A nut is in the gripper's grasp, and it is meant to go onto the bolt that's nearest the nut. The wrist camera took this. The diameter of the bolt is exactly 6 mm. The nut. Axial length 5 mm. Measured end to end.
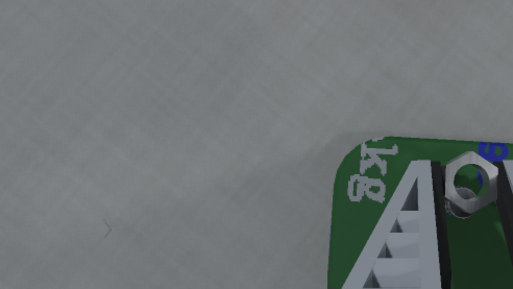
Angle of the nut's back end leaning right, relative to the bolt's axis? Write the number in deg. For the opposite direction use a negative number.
+0.2
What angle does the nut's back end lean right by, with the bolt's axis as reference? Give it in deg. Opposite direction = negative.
+0.2
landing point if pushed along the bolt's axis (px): [461, 180]
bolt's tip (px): [463, 203]
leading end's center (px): [465, 181]
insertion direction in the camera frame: [-0.11, 0.17, 0.98]
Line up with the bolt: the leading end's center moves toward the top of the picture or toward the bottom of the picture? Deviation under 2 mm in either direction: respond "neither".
down
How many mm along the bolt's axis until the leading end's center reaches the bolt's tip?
Unclear from nearly end-on: roughly 0 to 11 mm. A look from the side would help.
